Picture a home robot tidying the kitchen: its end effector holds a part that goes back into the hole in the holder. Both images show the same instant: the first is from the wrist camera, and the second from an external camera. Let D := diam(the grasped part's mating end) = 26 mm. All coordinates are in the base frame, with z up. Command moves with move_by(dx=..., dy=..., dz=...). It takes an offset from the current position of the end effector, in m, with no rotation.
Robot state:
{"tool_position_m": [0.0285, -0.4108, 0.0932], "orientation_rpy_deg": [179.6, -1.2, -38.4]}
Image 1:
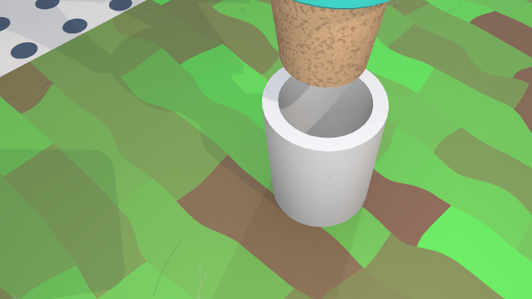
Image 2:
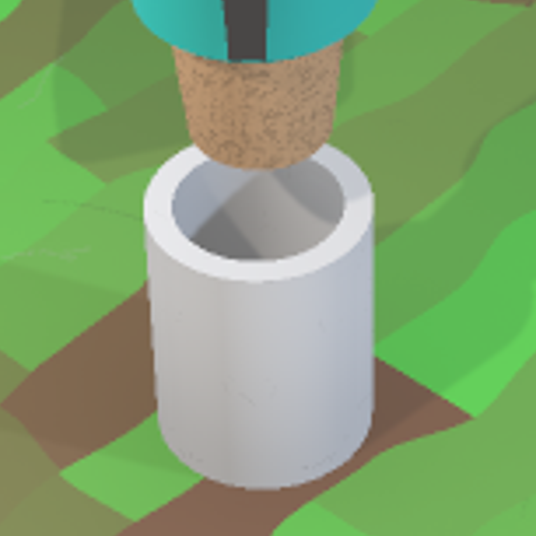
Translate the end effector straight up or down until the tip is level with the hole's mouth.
move_by(dx=0.0000, dy=0.0000, dz=-0.0153)
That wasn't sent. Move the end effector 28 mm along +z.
move_by(dx=0.0000, dy=0.0000, dz=0.0280)
